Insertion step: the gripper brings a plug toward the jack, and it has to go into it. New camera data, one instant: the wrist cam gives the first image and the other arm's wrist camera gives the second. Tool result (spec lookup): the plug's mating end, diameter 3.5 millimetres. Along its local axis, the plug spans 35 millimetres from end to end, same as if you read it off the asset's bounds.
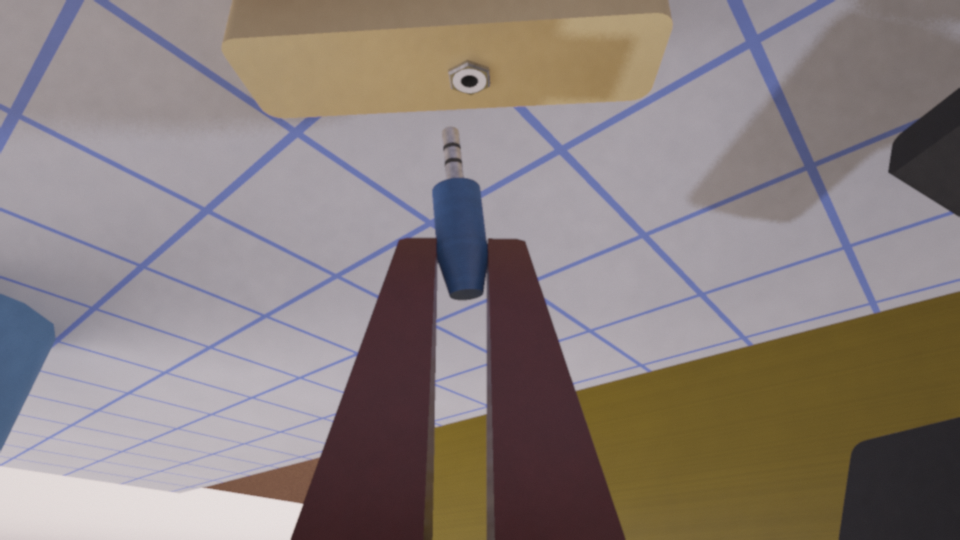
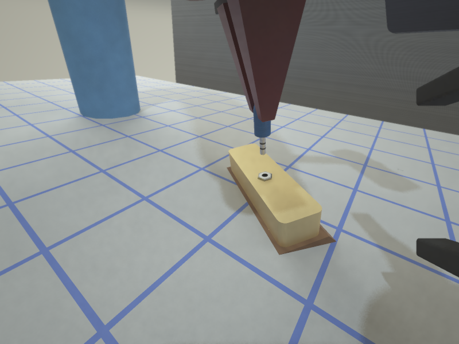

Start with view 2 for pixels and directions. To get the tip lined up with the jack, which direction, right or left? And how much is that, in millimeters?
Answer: 0.5 mm right
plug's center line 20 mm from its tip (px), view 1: (458, 218)
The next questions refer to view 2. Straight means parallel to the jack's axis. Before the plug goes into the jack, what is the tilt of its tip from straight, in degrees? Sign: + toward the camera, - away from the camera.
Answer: -5°
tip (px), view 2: (262, 154)
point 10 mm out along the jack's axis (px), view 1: (469, 120)
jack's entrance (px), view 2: (264, 175)
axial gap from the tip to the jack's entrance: 13.1 mm
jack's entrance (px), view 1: (469, 81)
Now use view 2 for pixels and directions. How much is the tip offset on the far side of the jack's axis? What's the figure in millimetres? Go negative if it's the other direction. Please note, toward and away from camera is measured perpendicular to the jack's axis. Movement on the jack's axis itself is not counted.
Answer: 3.9
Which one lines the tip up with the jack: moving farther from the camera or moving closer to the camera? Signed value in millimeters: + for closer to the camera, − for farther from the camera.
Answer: 3.9
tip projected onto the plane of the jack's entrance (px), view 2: (263, 171)
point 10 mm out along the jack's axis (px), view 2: (264, 161)
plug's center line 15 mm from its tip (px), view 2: (262, 132)
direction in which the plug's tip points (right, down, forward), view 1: [-0.10, -0.92, 0.37]
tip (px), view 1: (450, 130)
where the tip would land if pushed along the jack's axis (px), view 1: (451, 78)
